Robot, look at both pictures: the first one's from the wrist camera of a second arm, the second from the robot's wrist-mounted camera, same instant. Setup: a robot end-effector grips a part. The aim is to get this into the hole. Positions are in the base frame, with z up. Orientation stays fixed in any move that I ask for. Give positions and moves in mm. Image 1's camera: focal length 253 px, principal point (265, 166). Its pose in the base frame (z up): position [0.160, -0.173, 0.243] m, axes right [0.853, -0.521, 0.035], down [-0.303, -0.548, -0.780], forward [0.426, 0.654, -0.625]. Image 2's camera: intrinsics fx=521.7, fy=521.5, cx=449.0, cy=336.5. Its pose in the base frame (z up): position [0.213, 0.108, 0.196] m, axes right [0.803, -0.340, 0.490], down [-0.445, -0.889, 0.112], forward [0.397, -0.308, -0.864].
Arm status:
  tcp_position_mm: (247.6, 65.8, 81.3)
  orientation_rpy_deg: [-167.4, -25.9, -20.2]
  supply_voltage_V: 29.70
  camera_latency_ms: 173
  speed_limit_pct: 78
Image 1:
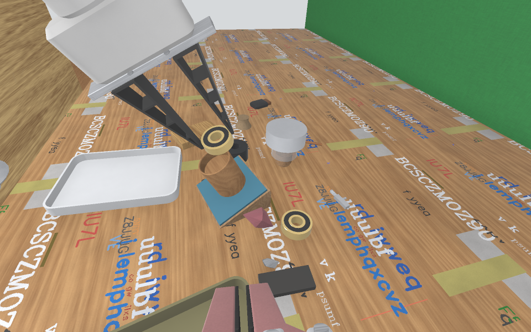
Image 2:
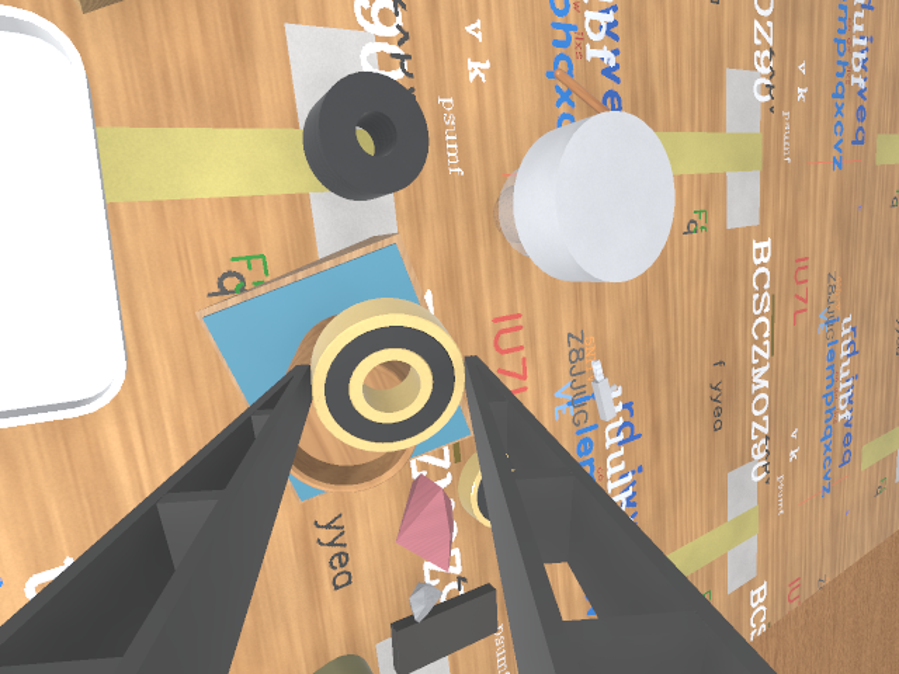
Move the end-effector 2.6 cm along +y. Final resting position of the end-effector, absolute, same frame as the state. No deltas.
(247.6, 91.8, 81.3)
